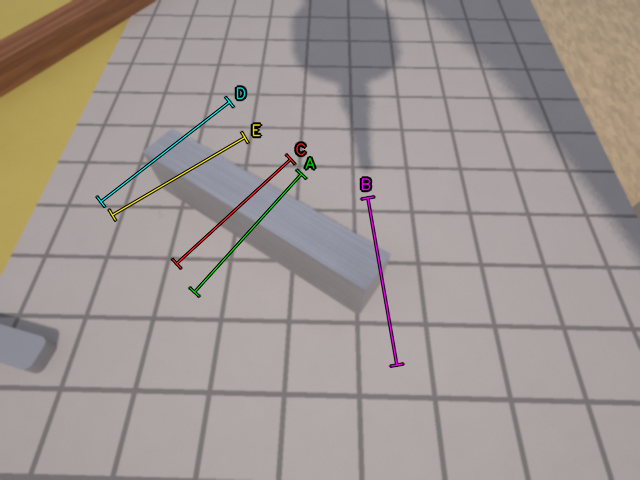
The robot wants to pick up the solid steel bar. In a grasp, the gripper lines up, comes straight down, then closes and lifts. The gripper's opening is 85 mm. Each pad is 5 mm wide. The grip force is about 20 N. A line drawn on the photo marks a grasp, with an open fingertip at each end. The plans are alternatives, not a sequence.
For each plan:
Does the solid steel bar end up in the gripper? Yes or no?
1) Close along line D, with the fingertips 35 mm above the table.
No
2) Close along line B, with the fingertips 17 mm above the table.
No
